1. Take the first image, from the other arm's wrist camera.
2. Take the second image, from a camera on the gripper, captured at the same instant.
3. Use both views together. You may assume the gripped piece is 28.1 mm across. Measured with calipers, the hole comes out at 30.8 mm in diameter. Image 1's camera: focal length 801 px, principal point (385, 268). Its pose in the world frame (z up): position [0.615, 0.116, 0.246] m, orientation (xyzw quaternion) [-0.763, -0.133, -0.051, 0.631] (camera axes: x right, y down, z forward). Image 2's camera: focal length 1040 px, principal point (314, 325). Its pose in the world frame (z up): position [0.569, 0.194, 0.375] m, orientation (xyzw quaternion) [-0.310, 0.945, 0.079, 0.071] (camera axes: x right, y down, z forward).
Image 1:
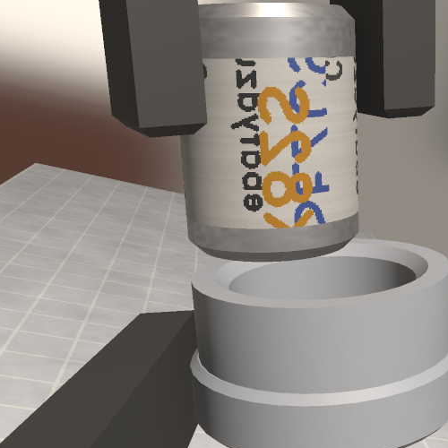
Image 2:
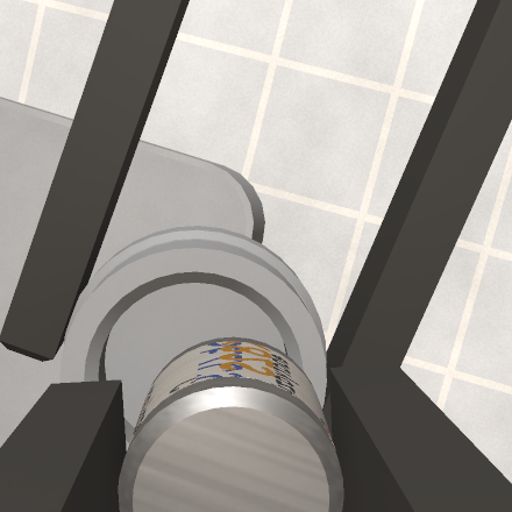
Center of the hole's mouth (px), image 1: (322, 267)
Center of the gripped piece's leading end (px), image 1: (275, 243)
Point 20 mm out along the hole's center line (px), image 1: (315, 146)
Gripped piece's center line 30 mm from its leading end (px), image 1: (266, 57)
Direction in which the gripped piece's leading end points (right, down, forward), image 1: [0.01, 0.96, 0.27]
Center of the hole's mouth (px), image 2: (194, 380)
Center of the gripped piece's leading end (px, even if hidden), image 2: (232, 422)
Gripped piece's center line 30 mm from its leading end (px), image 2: (231, 482)
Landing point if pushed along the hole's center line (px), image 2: (231, 415)
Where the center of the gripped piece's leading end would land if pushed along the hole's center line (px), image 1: (276, 265)
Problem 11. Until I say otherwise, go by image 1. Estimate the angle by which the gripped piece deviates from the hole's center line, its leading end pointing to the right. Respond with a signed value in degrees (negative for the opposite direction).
-1
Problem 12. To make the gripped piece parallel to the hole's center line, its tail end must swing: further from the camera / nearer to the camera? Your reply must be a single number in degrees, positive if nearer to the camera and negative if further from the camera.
0
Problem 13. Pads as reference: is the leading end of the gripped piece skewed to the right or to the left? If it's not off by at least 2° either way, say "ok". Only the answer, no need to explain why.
ok
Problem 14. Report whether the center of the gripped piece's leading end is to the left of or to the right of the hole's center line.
Left
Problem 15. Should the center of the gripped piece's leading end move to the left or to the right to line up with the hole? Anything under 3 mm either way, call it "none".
Right
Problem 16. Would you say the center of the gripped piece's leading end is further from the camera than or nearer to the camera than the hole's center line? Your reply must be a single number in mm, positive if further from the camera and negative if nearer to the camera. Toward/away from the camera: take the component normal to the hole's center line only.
3.7
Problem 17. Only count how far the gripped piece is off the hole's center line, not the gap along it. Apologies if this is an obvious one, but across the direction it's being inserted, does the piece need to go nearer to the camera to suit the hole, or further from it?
nearer
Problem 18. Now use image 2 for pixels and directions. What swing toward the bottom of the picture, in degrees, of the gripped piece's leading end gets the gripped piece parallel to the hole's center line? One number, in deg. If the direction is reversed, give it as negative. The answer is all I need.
-1
